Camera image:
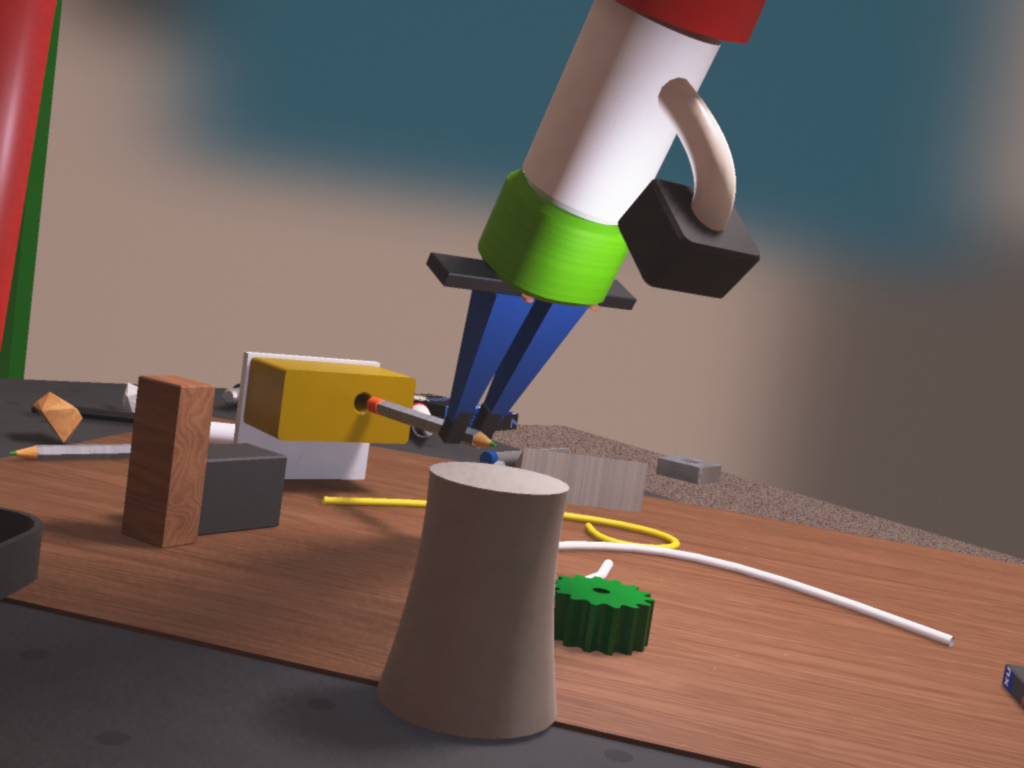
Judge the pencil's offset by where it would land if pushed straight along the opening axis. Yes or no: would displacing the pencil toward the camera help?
Yes
